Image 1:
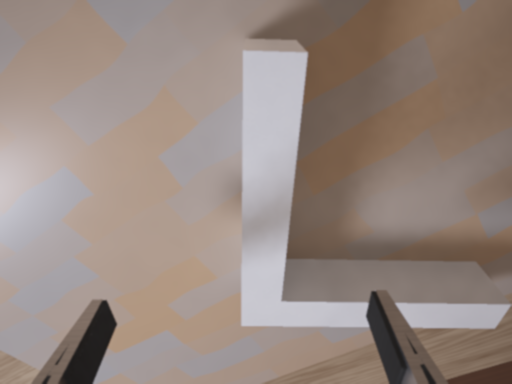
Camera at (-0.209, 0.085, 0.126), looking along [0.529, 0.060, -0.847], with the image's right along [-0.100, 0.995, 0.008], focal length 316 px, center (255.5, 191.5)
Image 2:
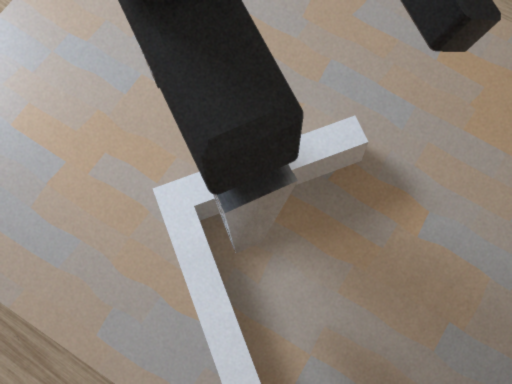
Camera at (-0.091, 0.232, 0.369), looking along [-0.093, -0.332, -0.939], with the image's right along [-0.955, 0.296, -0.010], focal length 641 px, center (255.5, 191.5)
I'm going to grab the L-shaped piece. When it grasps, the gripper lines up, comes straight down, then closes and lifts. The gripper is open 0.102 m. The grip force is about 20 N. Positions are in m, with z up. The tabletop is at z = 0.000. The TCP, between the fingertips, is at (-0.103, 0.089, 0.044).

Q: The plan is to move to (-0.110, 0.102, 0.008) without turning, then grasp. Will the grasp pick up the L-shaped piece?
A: Yes
